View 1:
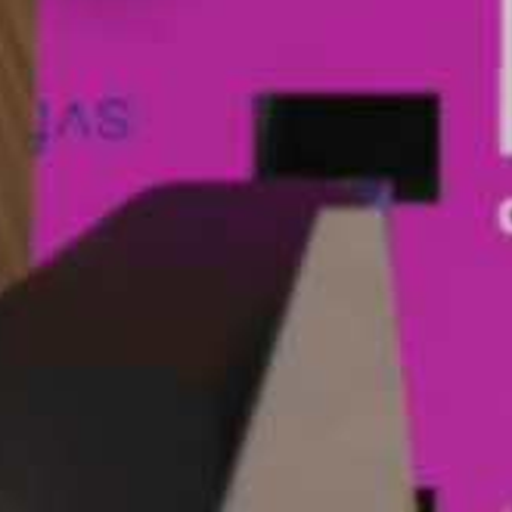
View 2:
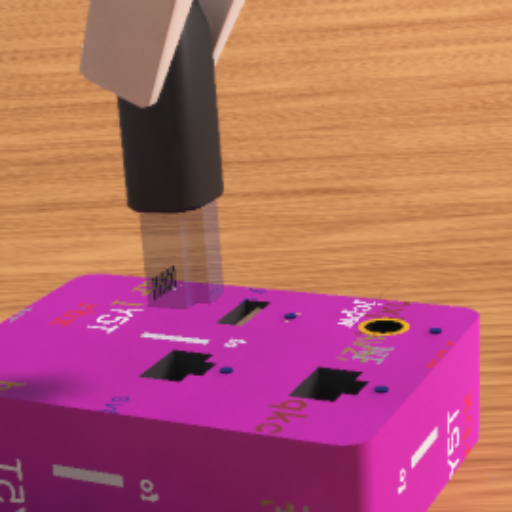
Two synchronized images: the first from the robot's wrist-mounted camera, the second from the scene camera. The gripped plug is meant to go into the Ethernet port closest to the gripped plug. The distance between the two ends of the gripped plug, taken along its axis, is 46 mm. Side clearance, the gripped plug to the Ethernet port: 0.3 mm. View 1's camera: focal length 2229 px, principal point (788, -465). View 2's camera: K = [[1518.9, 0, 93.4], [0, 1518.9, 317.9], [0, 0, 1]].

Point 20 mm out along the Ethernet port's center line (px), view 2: (168, 243)
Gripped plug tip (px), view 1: (291, 236)
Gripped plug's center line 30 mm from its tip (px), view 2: (167, 102)
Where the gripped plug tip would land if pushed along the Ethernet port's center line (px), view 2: (189, 369)
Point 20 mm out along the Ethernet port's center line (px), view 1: (280, 221)
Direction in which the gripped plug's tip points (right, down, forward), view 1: [-0.04, 0.11, 0.99]

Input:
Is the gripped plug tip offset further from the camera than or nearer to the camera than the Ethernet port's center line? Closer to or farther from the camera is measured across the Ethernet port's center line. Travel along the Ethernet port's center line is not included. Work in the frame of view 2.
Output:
Nearer

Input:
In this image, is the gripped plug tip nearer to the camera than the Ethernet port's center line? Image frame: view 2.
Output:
Yes
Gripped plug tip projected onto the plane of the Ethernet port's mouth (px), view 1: (329, 192)

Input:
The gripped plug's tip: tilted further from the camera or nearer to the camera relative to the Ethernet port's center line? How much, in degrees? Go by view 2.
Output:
Nearer, 2°

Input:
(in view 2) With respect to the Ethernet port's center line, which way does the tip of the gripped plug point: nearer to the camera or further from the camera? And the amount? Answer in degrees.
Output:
Nearer, 2°
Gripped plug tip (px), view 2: (184, 297)
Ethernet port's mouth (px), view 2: (176, 365)
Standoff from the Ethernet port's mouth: 11.8 mm
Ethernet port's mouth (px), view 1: (345, 148)

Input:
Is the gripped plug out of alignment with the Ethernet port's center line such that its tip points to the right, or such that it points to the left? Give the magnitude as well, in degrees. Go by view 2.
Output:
Right, 1°

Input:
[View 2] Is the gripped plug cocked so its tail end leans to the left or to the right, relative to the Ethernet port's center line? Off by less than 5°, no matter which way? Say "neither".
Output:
neither
